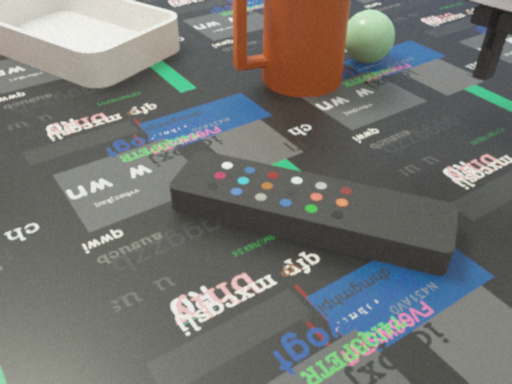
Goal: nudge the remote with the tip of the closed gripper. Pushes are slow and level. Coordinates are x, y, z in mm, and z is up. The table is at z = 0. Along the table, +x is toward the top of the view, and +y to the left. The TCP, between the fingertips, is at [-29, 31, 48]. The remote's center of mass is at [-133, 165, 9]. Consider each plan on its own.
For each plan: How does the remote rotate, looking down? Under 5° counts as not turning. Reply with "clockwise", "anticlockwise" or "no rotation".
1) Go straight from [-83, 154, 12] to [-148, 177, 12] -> anticlockwise
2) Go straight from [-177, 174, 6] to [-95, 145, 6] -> anticlockwise
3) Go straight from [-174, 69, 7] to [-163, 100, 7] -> no rotation
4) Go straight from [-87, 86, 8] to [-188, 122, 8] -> clockwise
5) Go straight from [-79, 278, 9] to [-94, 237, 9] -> no rotation
